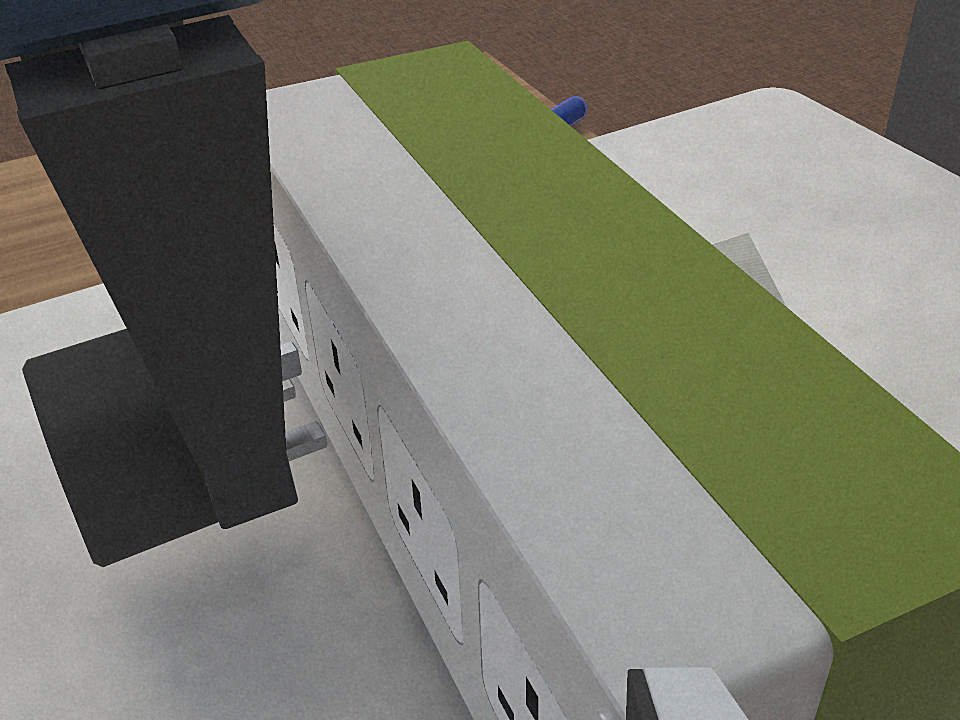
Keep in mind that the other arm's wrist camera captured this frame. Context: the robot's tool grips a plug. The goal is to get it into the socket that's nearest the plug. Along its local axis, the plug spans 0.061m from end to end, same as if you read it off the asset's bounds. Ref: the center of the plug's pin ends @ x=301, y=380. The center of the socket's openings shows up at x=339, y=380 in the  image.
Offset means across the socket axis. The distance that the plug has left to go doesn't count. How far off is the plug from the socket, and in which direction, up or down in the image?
2.7 mm up
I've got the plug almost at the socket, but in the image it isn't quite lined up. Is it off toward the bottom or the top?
top
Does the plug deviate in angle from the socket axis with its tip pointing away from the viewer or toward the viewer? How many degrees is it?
Away, 3°
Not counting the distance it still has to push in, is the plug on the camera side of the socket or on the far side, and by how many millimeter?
On the far side, 3.2 mm.
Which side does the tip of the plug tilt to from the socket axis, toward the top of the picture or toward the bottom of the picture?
Up
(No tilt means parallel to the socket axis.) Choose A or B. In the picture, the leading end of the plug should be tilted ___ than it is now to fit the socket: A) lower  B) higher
A
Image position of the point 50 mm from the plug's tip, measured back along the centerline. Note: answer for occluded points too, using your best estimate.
x=104, y=449
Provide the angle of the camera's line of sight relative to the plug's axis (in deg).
78°
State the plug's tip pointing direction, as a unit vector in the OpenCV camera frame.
[0.88, -0.32, 0.35]
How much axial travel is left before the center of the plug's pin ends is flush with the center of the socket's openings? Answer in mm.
8.5 mm
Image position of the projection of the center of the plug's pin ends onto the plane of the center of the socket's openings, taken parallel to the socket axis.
x=333, y=370
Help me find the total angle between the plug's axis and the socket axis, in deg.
4°
